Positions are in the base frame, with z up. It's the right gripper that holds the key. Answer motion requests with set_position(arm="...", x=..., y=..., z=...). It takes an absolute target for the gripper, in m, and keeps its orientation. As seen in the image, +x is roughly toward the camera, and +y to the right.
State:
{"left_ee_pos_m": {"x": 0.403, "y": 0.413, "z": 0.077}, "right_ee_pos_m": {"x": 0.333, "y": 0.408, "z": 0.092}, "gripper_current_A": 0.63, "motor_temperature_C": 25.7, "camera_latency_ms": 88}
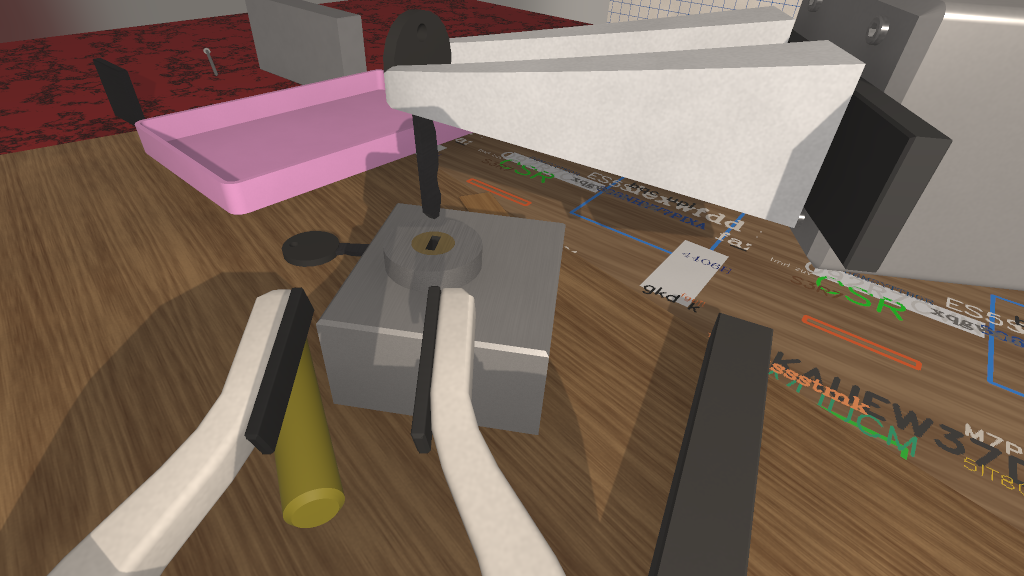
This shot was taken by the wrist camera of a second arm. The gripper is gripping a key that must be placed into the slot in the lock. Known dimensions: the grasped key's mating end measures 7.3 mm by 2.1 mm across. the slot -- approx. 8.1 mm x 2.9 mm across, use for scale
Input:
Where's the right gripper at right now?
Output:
{"x": 0.333, "y": 0.408, "z": 0.092}

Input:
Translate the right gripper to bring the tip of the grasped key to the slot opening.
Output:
set_position(arm="right", x=0.331, y=0.407, z=0.082)

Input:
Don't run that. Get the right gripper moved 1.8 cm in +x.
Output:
set_position(arm="right", x=0.351, y=0.408, z=0.092)
